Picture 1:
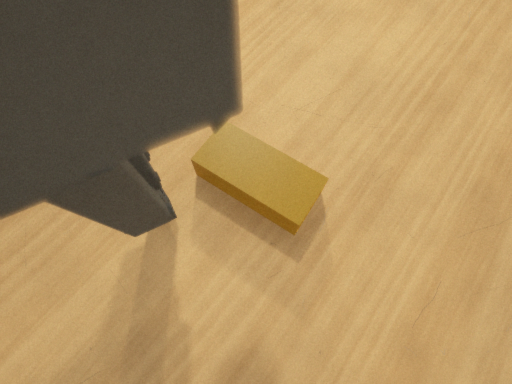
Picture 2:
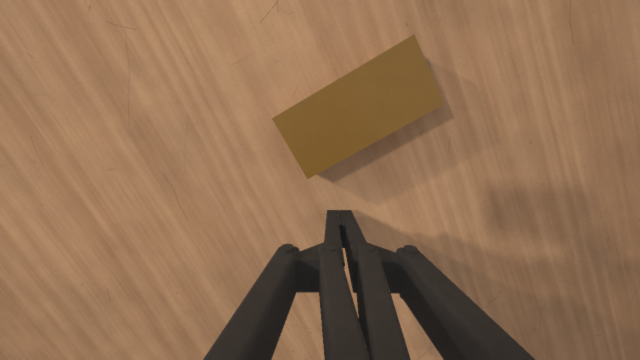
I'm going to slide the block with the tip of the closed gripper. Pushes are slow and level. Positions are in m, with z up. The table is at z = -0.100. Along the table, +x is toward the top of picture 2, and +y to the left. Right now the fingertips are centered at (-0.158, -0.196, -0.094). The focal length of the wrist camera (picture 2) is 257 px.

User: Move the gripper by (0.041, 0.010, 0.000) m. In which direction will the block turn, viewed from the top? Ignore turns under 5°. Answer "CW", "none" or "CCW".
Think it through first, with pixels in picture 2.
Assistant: The push goes from (338, 220) to (320, 143).
In picture 2, it goes mostly up.
The center of mass is at (354, 111).
The push's line passes left of the center of mass.
Pushing up, left of the center of mass, turns it clockwise.
Answer: CW

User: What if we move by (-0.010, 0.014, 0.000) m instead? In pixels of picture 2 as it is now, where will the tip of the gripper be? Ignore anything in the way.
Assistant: (313, 238)

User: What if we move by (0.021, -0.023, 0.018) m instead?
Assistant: (392, 193)
